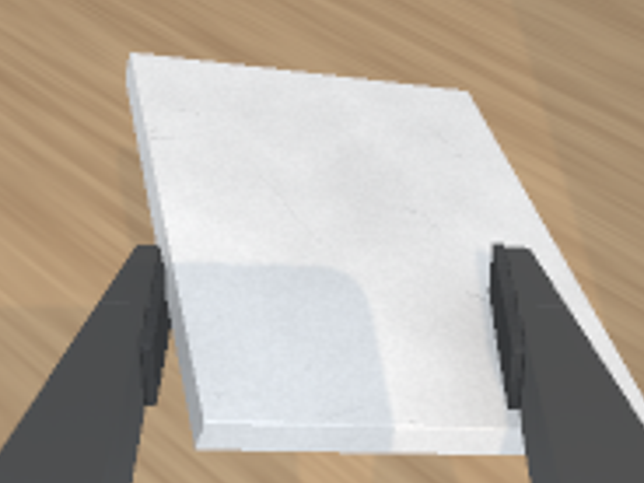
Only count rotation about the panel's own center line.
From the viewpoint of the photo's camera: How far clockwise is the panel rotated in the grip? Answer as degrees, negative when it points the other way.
15.3
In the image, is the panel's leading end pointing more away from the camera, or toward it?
Away
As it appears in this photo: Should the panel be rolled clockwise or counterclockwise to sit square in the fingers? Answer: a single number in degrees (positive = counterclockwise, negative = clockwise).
15.3
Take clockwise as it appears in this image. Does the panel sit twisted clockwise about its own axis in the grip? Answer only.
Yes
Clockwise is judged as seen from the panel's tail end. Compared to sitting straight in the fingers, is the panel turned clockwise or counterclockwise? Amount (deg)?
Clockwise, 15.3°
